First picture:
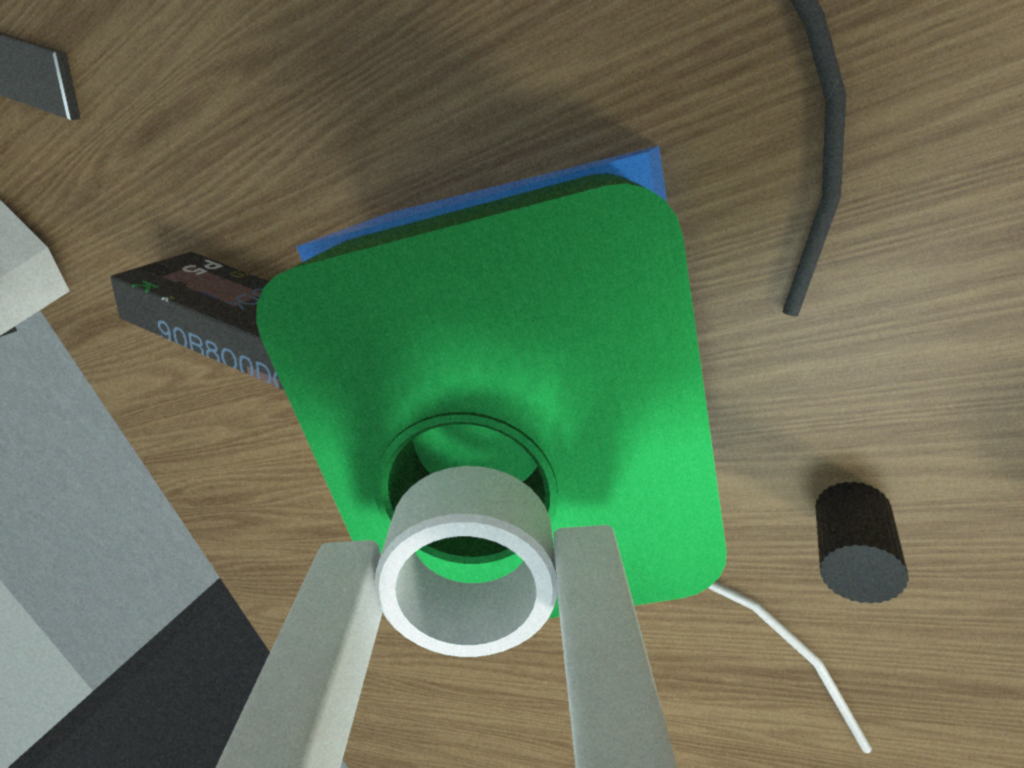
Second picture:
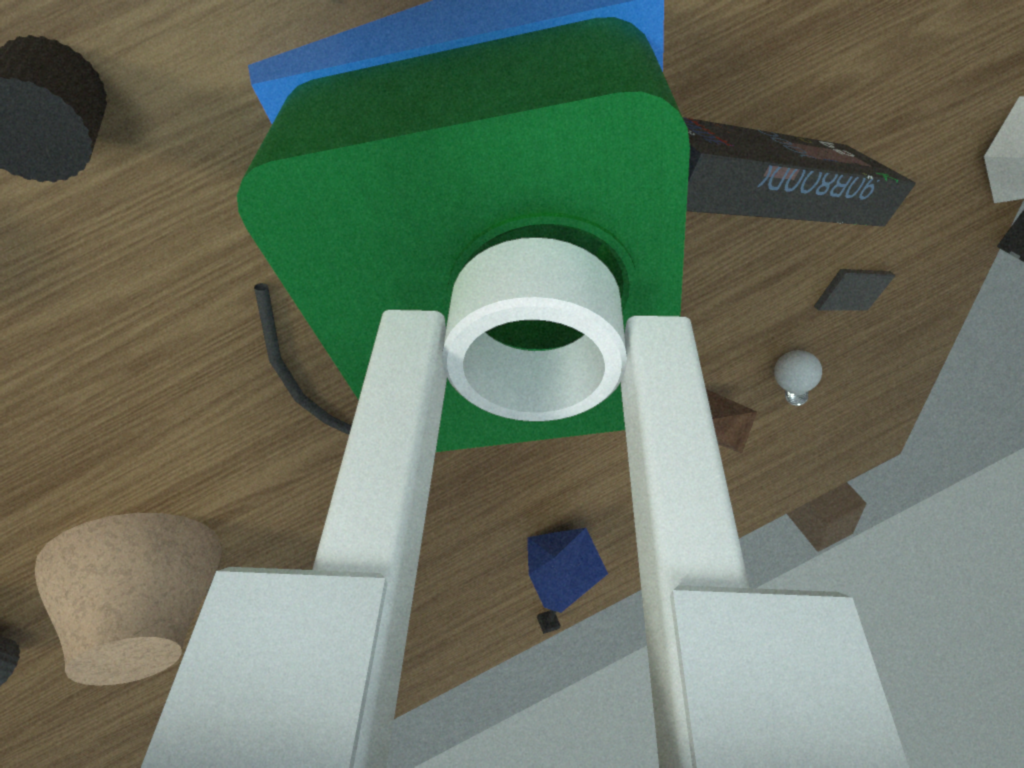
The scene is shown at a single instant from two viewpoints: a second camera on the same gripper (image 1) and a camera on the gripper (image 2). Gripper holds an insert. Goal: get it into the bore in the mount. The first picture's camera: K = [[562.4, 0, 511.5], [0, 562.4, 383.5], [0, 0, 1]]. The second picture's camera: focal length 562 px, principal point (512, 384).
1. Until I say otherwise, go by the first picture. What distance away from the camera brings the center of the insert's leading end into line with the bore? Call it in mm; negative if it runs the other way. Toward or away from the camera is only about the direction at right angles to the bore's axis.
-3.6
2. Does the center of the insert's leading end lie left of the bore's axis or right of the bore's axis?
Right
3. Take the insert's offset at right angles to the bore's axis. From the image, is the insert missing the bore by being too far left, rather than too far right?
No
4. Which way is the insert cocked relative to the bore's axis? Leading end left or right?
Left
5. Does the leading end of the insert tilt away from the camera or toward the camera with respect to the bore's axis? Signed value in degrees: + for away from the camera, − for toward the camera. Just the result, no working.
1
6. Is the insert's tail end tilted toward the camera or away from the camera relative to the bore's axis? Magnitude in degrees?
Toward, 1°
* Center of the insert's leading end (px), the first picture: (471, 535)
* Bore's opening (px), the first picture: (465, 497)
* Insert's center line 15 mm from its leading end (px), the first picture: (466, 586)
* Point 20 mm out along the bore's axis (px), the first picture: (451, 559)
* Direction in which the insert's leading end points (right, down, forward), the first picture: [0.00, -0.39, 0.92]
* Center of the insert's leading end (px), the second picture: (535, 307)
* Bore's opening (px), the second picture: (542, 297)
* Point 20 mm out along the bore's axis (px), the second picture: (547, 366)
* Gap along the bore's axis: 7.7 mm
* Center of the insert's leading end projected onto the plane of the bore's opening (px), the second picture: (533, 282)
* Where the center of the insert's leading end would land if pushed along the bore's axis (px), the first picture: (475, 512)
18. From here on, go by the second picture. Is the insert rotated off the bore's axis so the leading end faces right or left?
Right
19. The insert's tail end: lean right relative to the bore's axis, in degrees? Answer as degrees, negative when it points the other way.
-3
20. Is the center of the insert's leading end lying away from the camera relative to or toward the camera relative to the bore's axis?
Toward
